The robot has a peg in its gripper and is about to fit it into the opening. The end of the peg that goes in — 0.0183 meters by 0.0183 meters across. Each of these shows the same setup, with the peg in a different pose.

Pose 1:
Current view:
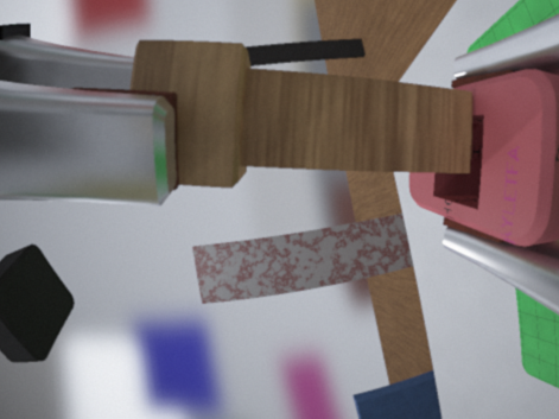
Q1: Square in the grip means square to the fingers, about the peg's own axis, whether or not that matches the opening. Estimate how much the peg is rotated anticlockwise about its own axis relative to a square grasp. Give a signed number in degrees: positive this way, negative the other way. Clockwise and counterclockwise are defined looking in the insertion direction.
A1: +20

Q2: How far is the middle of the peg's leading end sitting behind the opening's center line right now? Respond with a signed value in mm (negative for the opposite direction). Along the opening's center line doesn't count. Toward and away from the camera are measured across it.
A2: +1.7

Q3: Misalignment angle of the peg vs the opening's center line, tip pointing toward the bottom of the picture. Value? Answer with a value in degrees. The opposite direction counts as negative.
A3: 0

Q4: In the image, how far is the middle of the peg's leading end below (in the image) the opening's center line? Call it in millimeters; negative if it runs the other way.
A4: -6.4

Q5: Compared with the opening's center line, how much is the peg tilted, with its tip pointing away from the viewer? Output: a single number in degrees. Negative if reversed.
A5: -1

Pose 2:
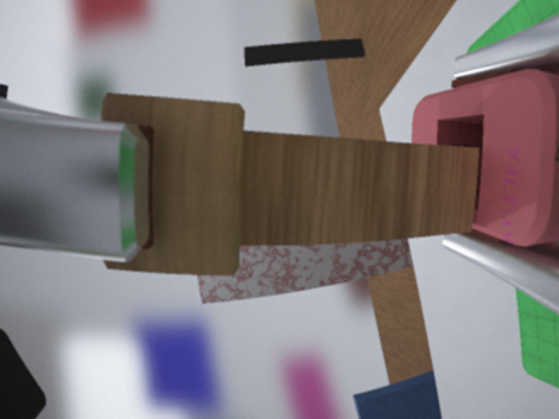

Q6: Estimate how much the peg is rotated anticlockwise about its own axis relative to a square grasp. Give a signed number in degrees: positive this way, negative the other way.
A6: 0

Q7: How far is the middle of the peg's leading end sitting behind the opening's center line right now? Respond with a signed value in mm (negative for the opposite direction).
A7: -0.7

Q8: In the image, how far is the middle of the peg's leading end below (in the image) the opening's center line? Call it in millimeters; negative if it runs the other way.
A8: +6.2

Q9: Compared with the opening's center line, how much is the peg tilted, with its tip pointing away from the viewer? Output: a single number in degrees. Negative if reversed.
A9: +8

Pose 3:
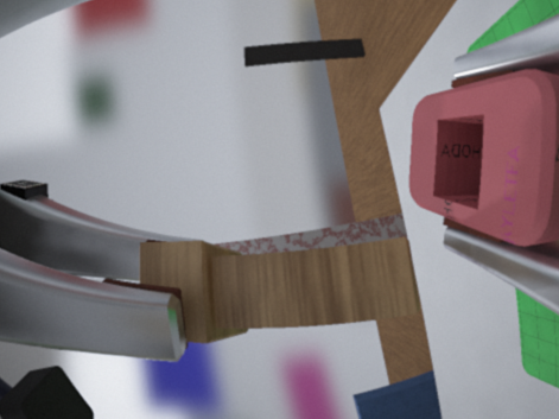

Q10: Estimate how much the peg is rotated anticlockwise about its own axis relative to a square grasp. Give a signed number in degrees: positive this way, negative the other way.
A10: +27

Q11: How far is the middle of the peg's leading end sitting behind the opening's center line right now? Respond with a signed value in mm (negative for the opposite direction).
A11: +10.1

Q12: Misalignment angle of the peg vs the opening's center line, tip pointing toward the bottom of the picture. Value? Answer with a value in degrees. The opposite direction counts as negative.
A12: -7

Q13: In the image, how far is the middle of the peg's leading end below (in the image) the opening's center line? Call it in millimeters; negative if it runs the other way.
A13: +28.4

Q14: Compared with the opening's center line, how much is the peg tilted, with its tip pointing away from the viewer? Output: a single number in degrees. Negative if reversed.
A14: -18

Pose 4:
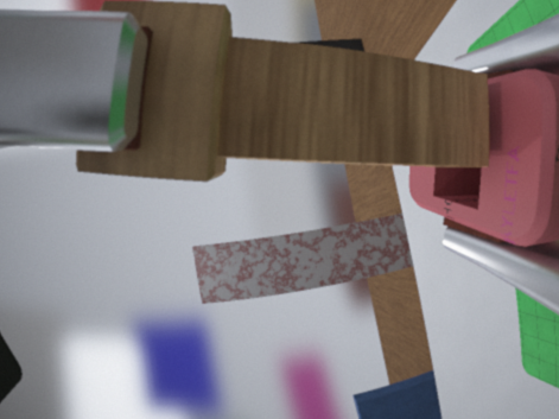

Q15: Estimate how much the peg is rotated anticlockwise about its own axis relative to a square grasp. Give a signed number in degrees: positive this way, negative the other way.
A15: +4

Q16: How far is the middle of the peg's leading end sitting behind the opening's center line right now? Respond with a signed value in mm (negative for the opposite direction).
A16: -7.6

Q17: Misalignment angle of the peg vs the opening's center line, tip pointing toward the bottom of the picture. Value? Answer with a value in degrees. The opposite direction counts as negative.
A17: 0

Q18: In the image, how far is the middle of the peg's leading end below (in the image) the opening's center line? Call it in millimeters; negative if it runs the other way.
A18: -8.2

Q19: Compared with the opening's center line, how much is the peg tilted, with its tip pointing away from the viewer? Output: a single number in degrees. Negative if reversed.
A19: +3

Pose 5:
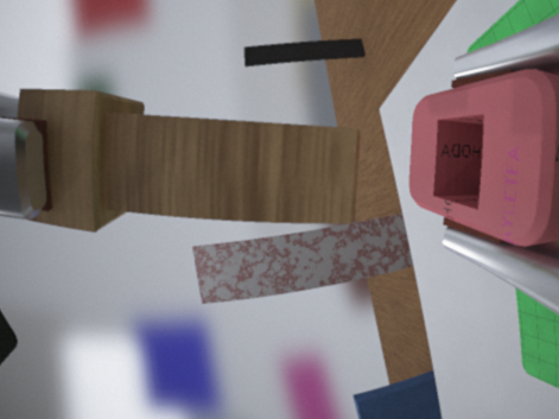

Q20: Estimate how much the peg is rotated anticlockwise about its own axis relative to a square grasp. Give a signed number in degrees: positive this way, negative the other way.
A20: +6

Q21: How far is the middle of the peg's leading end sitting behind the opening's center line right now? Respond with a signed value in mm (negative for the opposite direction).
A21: +0.5

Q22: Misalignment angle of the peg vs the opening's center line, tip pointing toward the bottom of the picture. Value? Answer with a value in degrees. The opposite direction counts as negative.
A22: 0

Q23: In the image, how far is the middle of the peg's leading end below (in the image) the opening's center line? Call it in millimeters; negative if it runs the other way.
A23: +3.5

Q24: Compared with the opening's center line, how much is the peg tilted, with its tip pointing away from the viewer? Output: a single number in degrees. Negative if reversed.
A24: 0

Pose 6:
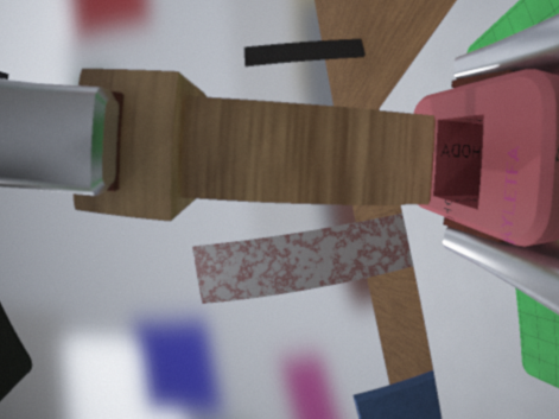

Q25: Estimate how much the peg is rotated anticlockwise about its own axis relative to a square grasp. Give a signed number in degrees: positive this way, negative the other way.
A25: 0

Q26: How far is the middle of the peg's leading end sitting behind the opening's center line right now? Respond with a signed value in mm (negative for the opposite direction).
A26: 0.0

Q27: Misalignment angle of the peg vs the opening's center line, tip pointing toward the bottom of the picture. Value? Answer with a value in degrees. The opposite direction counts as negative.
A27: 0

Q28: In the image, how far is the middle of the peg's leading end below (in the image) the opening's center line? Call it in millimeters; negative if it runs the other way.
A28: 0.0

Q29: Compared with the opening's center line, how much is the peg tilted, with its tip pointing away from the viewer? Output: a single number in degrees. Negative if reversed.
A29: 0

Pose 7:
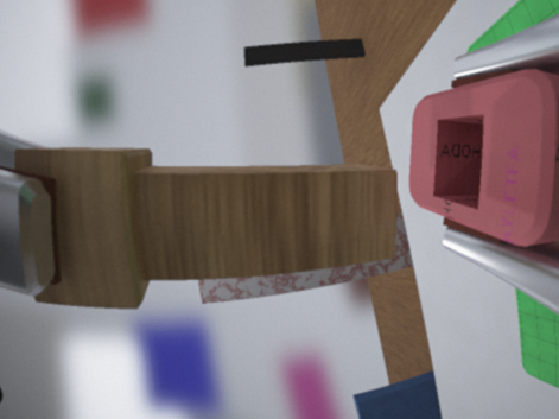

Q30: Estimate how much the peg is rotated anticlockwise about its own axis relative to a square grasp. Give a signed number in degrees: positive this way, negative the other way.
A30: 0

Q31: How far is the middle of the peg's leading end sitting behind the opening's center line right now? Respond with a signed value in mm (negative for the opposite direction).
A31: +1.8

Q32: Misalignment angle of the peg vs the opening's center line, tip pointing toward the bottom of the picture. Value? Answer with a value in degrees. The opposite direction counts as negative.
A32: -4

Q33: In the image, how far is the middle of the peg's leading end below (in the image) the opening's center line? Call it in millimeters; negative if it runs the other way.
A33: +11.2

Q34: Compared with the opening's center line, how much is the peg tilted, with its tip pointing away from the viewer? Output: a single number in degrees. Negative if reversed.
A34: +9

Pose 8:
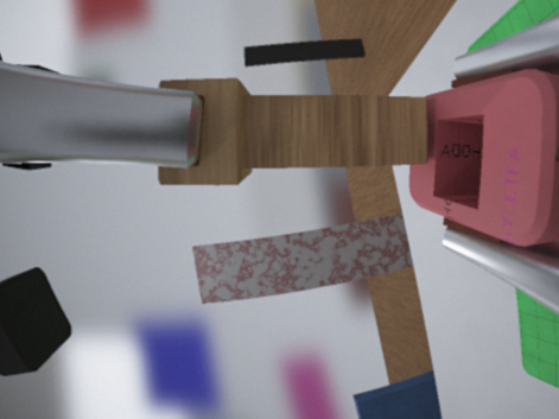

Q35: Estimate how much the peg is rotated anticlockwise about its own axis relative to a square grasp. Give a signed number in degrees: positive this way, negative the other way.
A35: 0

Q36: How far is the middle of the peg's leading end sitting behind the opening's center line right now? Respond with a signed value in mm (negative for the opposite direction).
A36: +20.5

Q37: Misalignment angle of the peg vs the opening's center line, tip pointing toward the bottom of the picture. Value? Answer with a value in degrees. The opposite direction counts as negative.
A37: -4

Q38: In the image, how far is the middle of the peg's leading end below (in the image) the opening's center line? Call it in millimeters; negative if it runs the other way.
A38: -6.9

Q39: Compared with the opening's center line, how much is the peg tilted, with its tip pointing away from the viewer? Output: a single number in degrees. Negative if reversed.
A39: -4
